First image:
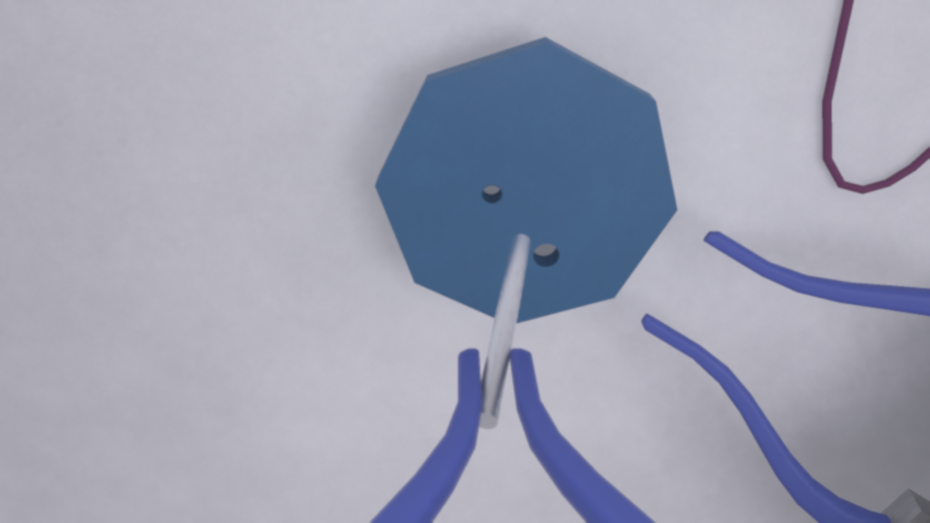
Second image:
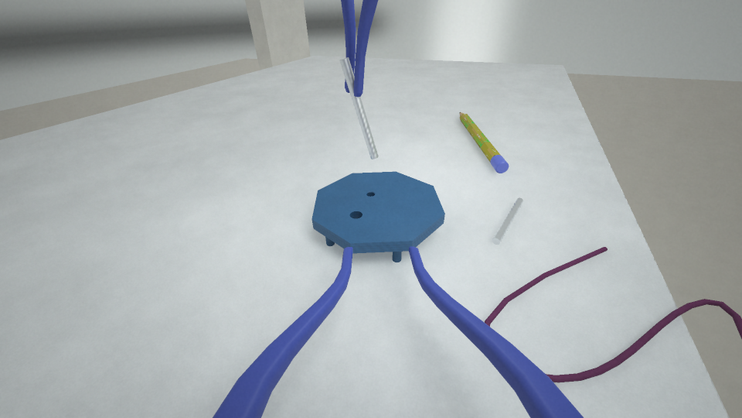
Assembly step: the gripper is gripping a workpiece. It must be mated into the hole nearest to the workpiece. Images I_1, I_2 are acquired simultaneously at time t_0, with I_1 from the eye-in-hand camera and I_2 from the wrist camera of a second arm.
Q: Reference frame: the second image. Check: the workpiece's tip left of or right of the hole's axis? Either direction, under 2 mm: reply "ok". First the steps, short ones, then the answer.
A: Tip at (374, 157), hole at (370, 193)
Gap along the axis ≈ 27.5 mm
Pushed straight in, it lands at (375, 198)
Its miss has a component of 4.6 px right
Scale that way ≈ 1.6 px/mm
Offset = 4.6 / 1.6 = 2.9 mm
Final answer: right

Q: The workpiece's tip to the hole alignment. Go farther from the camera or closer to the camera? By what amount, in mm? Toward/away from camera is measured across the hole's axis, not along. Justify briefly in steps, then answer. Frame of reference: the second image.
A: The second image: tip at (374, 157), hole at (370, 193)
The first image: tip at (521, 241), hole at (492, 195)
Let g be the gap along the axis, d the offset away from the second image's camera, and s the offset to the right in the second image
s ≈ 2.8 mm
In the second image it looks 20.5 mm out along the axis: 0.85 g + 0.53 d = 20.5
In the first image it looks 6.1 mm across the axis (right is positive): -0.83 d + 0.55 s = 6.1
Solving: g = 27.5 mm, d = -5.5 mm
Final answer: farther, 5.5 mm

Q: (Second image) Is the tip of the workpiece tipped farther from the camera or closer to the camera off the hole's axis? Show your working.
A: If it were straight, the workpiece would be seen about 65° from end-on
It's seen about 69° from end-on
Its back end leans 69 - 65 = 4° farther from the camera, so its tip points closer to the camera
Final answer: closer

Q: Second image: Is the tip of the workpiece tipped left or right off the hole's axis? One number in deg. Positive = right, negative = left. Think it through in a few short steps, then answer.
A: Tip at (374, 157)
50 mm back along its center line: (345, 63)
If it were straight, that would be at (373, 59)
The difference has a component of 27.9 px left
At about 2.1 px/mm, that's 27.9 / 2.1 = 13.3 mm
Its back end leans asin(13.3 / 50) = 15° that way, so its tip points right
Final answer: 15

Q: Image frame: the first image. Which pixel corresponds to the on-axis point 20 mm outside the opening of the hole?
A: (494, 227)

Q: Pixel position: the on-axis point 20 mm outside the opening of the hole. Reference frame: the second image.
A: (369, 165)

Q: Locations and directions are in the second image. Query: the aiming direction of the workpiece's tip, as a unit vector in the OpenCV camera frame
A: [0.29, 0.81, 0.50]

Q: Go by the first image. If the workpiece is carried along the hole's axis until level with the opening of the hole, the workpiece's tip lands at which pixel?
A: (515, 195)
